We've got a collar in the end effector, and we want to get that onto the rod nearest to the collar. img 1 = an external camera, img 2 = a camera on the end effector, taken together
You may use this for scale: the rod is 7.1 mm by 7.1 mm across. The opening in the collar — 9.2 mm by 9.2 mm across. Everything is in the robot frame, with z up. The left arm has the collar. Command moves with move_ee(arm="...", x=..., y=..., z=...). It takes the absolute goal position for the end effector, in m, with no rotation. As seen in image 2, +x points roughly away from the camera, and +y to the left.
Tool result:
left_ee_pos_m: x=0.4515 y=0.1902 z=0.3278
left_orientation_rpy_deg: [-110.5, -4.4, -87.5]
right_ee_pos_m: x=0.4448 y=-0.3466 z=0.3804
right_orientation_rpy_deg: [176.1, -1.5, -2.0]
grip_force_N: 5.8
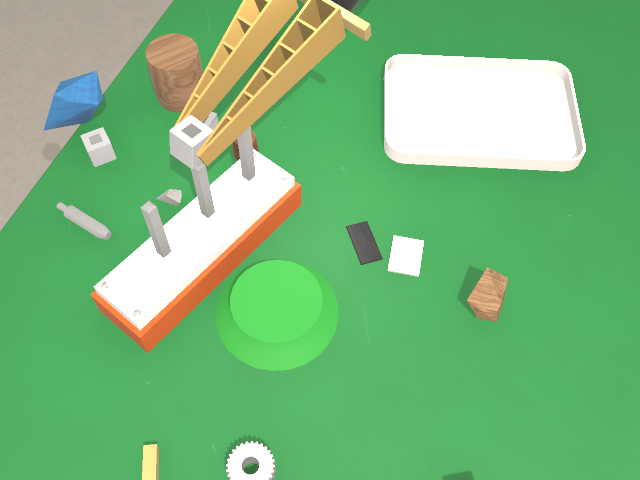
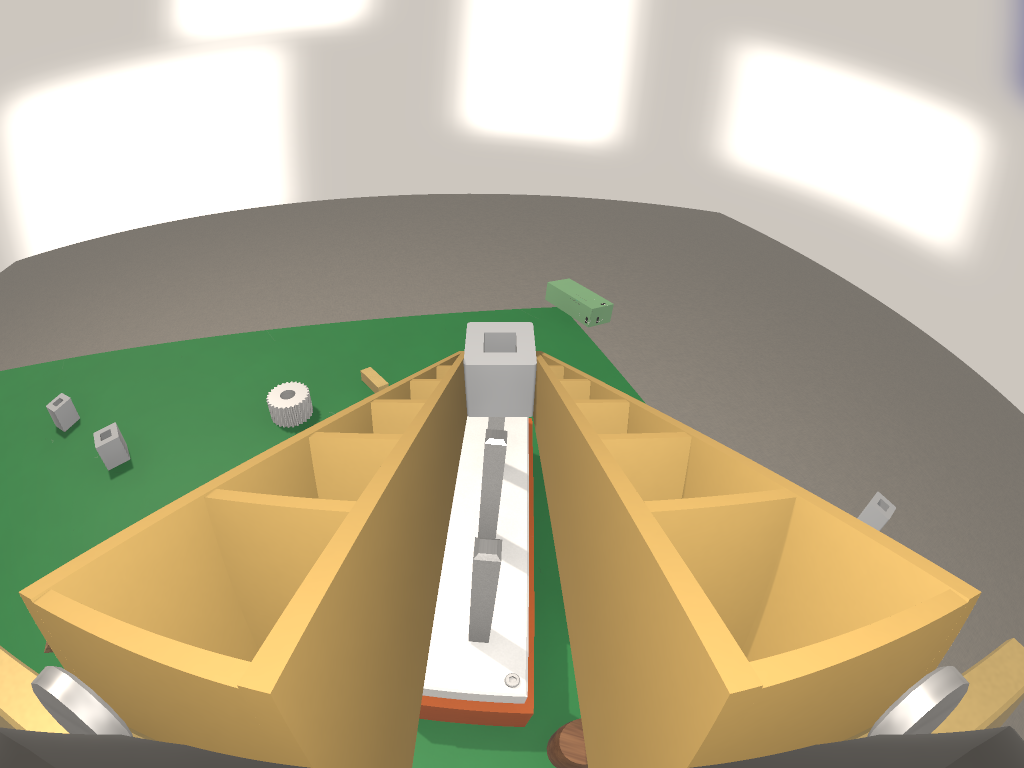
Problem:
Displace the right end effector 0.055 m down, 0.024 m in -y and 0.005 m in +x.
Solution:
move_ee(arm="right", x=0.4498, y=-0.3706, z=0.3254)

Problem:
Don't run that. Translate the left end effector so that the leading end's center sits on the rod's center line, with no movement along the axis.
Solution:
move_ee(arm="left", x=0.4485, y=0.1902, z=0.3278)
